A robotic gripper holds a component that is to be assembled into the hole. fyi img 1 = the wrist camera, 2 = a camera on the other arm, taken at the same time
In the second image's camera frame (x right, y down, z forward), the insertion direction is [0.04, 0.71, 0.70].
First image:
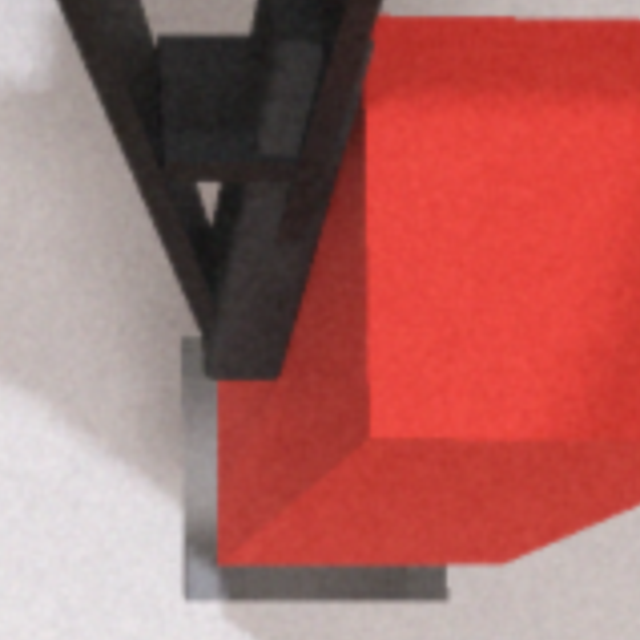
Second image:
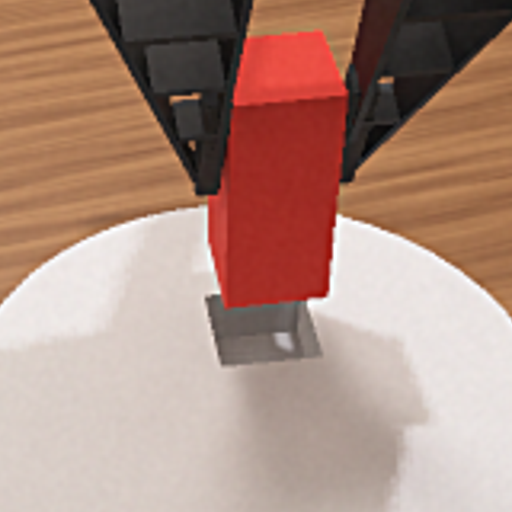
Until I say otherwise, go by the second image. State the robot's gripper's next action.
It's lined up and straight, so push it straight in.
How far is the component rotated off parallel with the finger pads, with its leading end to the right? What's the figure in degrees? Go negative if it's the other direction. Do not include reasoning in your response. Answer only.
0.9
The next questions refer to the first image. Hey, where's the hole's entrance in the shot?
[314, 468]
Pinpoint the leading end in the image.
[358, 423]
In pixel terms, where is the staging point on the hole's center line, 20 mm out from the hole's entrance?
[362, 422]
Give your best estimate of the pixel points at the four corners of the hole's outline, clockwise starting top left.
[181, 336], [443, 338], [448, 601], [184, 601]
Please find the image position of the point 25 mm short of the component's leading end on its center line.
[439, 350]
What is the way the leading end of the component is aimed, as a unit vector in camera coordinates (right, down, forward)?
[-0.05, 0.06, 1.00]
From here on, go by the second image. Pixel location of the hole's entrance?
[262, 325]
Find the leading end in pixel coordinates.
[266, 268]
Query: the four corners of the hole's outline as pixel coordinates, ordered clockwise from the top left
[204, 295], [301, 286], [323, 356], [220, 367]
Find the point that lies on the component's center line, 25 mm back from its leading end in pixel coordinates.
[271, 180]
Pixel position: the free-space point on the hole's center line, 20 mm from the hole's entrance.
[266, 262]
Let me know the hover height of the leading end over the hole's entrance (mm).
18.3
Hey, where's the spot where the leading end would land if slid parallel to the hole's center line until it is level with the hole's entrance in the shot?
[262, 326]
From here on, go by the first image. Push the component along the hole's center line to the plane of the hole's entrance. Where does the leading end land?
[314, 465]
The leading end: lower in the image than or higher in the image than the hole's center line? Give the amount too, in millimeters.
0.3 mm higher
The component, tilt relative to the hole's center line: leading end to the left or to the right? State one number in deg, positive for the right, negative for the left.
-0.4
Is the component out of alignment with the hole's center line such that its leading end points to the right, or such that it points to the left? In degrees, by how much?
0.4 degrees left
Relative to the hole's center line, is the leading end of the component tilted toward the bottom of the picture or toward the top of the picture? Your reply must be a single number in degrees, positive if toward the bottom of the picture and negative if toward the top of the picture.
-0.5
